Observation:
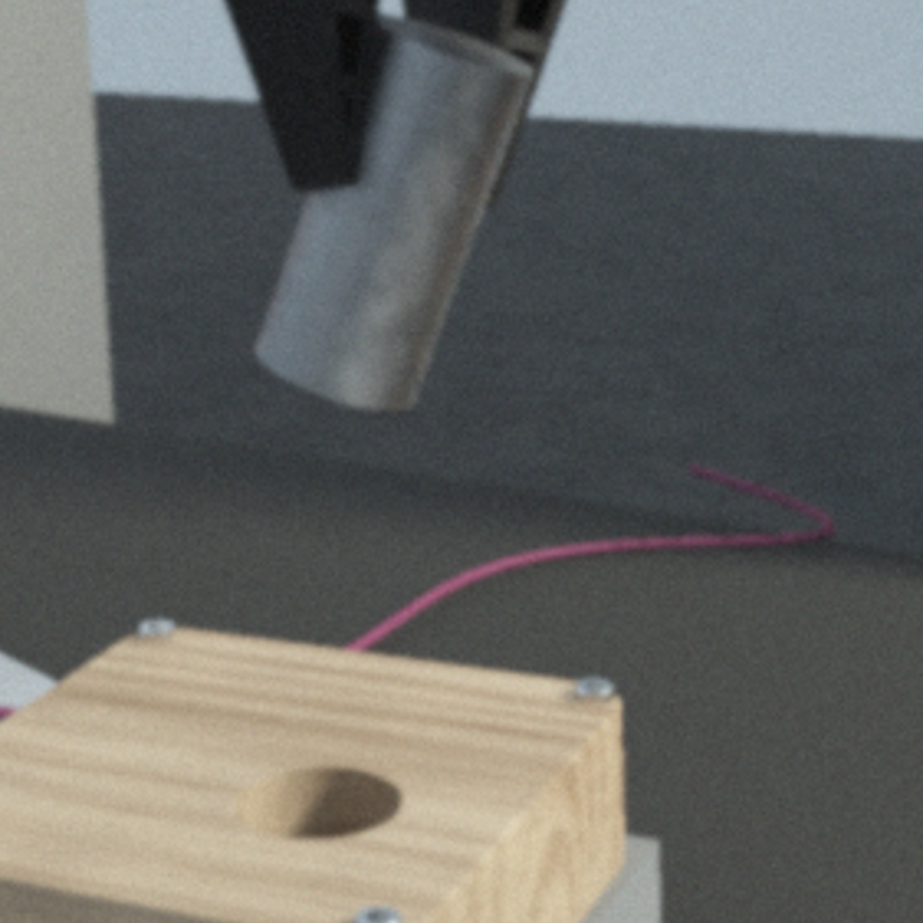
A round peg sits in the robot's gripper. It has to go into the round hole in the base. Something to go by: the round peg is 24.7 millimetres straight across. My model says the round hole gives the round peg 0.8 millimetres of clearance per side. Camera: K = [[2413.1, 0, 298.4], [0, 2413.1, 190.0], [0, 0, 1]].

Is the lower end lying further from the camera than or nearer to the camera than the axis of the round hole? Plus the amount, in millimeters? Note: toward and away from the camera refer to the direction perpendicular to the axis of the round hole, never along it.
nearer, 6.5 mm

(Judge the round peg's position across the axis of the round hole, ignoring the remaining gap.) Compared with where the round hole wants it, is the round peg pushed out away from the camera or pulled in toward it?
Pulled in

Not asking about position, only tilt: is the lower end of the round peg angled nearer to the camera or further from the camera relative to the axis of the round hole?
further

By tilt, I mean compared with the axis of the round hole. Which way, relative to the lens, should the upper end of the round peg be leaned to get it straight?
Away from the lens

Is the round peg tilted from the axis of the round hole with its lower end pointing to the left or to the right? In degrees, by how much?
left, 21°

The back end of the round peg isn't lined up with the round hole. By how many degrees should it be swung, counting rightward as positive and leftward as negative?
-21°

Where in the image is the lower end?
(335, 375)

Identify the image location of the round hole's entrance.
(318, 802)

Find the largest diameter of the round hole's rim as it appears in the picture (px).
167 px

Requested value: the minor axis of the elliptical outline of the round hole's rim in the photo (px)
72 px

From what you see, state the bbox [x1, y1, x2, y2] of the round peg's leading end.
[256, 340, 413, 411]

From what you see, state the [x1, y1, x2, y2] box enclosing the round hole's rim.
[235, 767, 402, 839]

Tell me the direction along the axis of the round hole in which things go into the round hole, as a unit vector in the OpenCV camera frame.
[0.05, 0.98, 0.18]

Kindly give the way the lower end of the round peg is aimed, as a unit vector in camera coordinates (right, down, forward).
[-0.32, 0.92, 0.21]

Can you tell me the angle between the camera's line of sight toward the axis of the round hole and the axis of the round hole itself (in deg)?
65°

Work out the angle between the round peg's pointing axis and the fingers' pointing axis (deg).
29°

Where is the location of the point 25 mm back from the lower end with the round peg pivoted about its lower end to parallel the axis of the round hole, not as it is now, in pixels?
(327, 209)

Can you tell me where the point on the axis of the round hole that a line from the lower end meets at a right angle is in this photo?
(297, 365)
